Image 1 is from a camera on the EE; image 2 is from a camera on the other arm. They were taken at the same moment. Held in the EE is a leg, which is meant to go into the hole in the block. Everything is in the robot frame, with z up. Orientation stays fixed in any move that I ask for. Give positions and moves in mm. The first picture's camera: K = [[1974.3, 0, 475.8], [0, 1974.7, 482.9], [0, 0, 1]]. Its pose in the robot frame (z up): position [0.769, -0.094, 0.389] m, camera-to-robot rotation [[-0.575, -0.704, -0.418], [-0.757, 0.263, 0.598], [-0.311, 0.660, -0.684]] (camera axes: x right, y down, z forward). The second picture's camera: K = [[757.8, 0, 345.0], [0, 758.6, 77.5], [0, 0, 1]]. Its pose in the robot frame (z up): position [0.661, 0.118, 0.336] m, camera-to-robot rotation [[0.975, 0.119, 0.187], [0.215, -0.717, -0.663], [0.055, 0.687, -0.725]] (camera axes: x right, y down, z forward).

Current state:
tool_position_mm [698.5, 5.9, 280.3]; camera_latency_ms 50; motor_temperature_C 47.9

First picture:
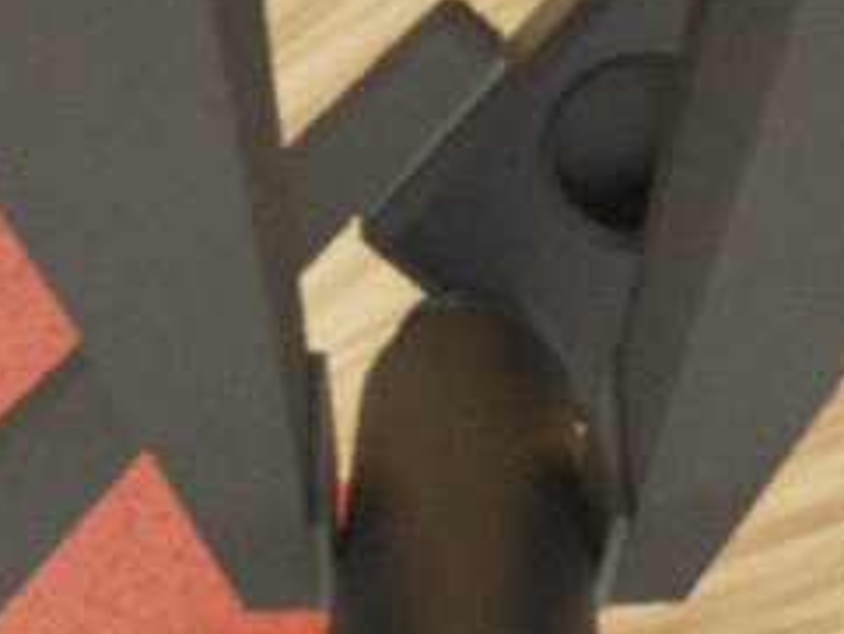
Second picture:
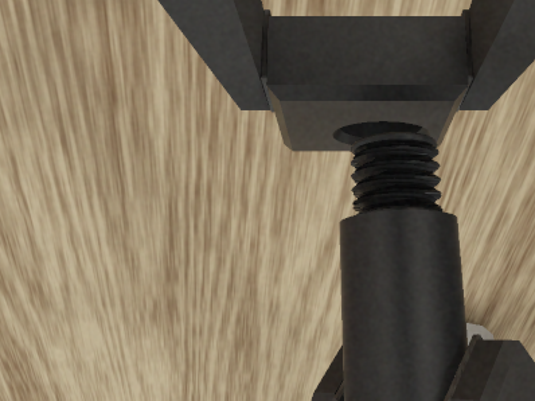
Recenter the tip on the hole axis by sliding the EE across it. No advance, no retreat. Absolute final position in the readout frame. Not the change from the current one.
[702.9, -16.1, 268.9]
